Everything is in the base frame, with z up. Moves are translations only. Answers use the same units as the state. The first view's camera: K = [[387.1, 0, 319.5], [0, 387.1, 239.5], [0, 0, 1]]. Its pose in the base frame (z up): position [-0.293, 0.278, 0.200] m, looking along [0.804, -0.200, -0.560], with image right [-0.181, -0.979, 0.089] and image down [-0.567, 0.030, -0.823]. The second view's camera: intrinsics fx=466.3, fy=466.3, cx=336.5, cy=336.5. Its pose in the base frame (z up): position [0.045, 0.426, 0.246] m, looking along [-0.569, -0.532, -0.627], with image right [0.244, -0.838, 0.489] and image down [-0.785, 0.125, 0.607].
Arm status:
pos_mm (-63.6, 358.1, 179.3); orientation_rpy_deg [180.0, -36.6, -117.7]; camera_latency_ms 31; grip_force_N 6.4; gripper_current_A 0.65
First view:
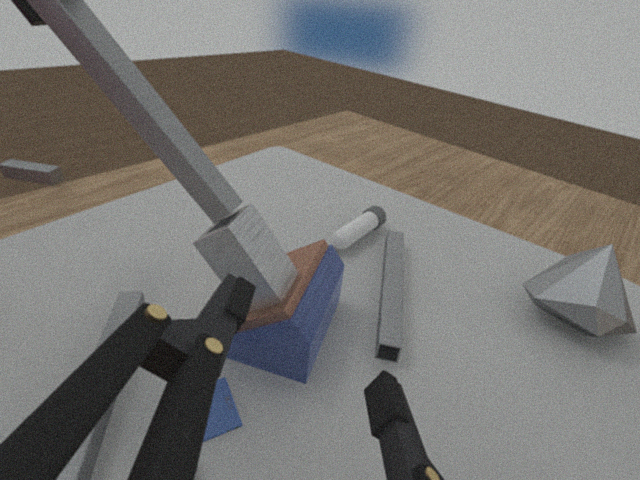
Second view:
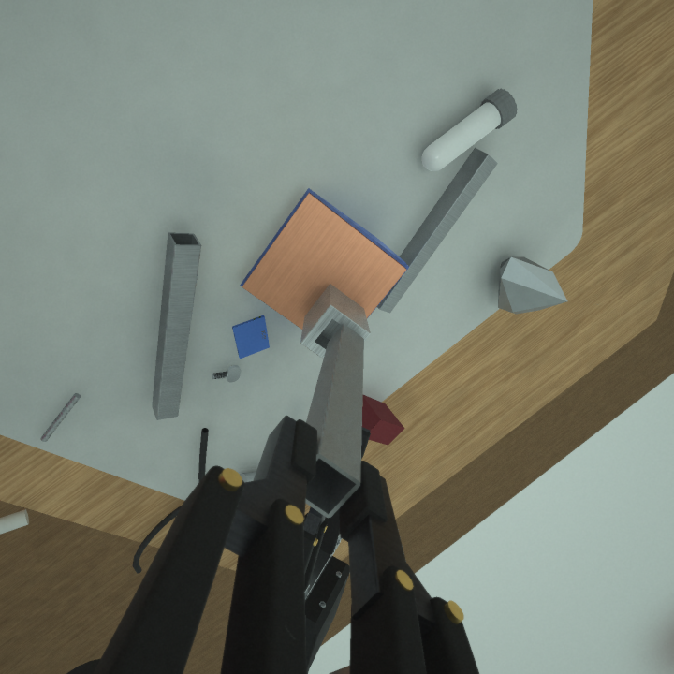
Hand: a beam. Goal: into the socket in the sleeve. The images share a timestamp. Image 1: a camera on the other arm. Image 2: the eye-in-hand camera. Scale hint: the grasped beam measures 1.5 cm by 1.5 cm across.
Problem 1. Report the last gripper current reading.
0.65 A
